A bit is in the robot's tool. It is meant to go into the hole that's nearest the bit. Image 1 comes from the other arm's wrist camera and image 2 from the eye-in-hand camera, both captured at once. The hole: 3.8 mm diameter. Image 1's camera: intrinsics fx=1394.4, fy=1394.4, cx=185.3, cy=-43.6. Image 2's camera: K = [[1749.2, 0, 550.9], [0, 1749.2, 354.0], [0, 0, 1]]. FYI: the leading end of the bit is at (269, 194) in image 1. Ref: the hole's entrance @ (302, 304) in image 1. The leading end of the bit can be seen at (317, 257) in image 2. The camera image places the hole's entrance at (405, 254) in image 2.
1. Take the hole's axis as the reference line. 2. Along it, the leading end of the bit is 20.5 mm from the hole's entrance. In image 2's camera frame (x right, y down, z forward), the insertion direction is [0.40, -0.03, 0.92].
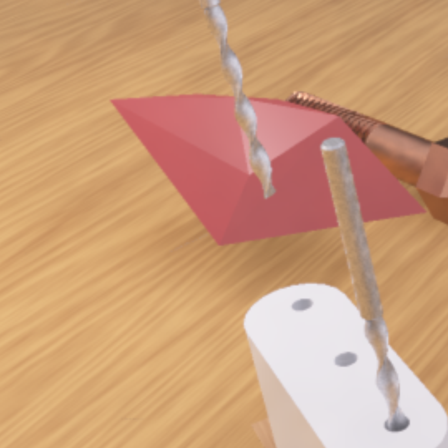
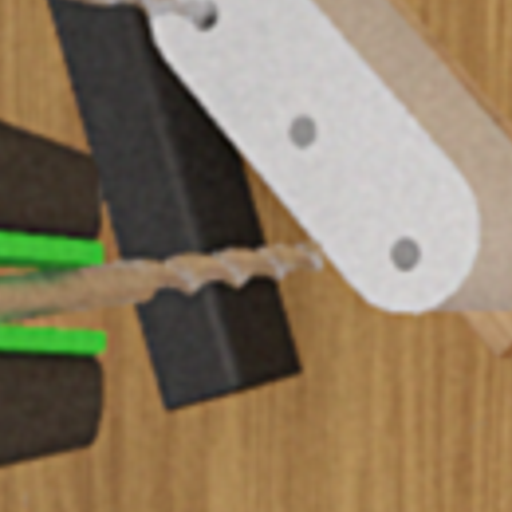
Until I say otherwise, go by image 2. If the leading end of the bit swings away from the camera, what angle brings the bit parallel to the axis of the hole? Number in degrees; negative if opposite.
-7
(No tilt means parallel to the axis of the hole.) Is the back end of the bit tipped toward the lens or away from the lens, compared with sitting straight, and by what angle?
Toward the lens, 7°
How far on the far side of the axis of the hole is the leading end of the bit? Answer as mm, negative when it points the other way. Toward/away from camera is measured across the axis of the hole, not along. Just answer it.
-1.5
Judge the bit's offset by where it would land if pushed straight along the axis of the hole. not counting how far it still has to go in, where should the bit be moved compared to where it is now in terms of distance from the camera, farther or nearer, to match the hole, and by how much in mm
farther, 1.5 mm
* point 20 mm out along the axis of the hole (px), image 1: (276, 199)
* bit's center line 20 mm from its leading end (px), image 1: (234, 81)
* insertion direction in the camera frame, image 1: [0.24, 0.93, 0.29]
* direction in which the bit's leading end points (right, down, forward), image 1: [0.29, 0.94, 0.16]
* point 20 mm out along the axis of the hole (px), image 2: (307, 249)
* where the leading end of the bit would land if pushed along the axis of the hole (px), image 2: (416, 262)
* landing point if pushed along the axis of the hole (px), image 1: (296, 301)
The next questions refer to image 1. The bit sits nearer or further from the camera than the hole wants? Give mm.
Further, 1.4 mm.
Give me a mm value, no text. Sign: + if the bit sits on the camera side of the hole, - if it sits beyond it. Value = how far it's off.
-1.4
